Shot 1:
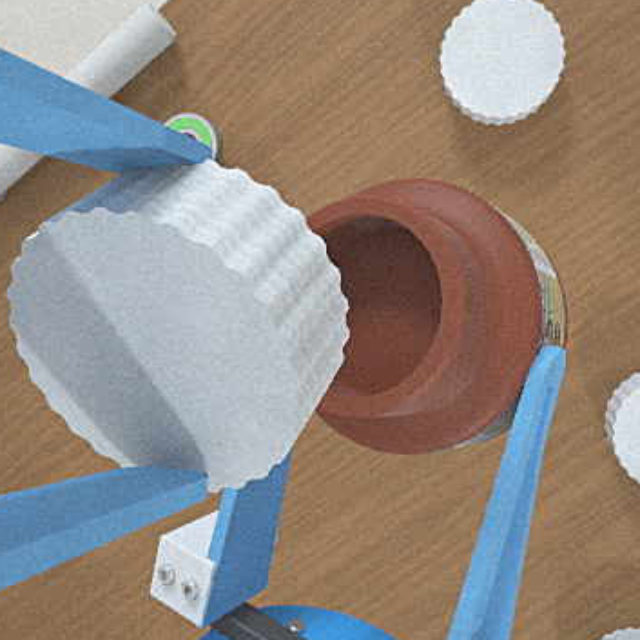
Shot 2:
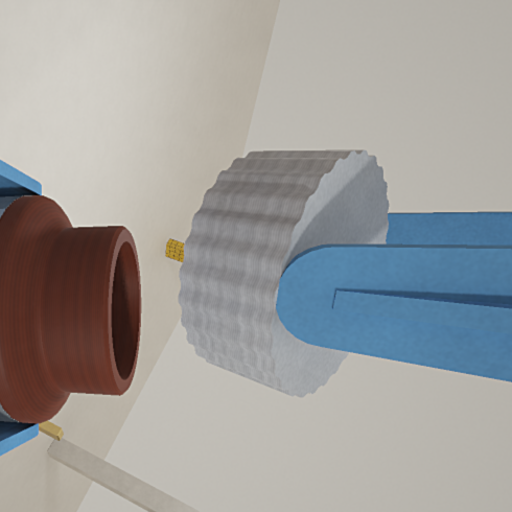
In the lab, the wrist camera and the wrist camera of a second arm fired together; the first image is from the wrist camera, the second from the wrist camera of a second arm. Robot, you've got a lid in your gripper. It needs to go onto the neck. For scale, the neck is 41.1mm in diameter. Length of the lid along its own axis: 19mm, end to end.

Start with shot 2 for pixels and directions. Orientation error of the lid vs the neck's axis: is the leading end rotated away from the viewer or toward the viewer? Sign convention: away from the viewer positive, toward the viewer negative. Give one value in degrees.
33

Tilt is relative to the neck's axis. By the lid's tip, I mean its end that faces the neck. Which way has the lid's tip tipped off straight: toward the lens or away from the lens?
Away from the lens, by 33°.

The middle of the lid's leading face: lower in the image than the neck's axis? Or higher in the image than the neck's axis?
Higher

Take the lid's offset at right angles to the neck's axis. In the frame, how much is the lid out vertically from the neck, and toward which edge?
11 mm, toward the top edge

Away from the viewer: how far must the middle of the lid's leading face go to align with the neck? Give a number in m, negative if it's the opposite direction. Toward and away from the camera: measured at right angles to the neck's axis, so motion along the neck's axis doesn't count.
0.004

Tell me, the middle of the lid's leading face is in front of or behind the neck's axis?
In front

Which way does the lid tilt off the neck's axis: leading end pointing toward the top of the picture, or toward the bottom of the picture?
Up

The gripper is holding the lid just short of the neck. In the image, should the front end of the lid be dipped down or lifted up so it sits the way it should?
down

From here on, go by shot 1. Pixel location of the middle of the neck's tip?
(354, 304)

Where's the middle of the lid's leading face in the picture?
(211, 297)

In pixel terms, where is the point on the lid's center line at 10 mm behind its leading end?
(179, 329)

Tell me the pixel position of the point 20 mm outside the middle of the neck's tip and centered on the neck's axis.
(299, 292)

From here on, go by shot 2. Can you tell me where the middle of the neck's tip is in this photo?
(127, 310)

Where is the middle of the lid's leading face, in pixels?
(247, 263)

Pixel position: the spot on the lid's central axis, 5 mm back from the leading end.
(268, 267)

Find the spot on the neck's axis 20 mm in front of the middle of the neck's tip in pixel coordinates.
(211, 311)

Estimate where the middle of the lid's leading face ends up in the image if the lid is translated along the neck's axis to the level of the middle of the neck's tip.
(124, 265)

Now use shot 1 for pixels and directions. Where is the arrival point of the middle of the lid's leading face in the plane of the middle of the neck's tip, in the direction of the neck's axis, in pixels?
(300, 312)

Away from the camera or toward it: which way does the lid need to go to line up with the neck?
toward

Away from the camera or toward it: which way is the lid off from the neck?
away

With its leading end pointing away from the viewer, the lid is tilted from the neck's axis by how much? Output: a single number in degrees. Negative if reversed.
11

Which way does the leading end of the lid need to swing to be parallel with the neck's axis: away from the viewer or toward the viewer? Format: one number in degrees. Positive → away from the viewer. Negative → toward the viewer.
-11
